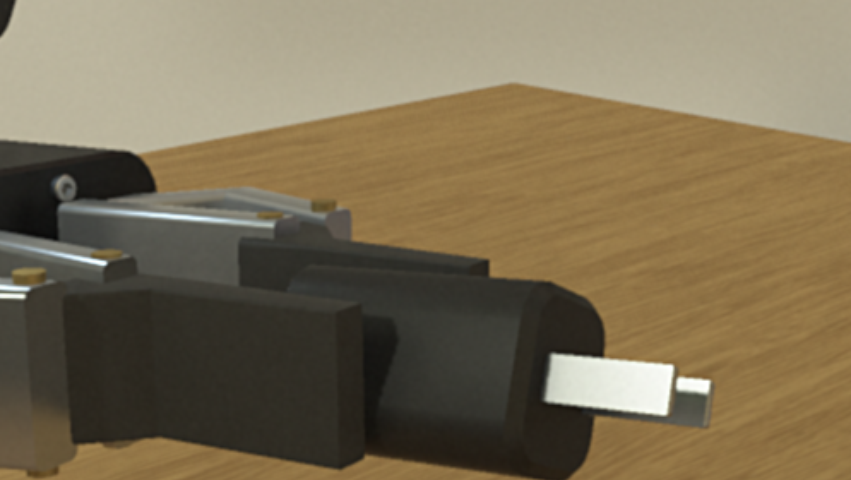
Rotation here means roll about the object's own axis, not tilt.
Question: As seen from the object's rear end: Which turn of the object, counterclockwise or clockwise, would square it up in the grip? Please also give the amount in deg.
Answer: 23° clockwise
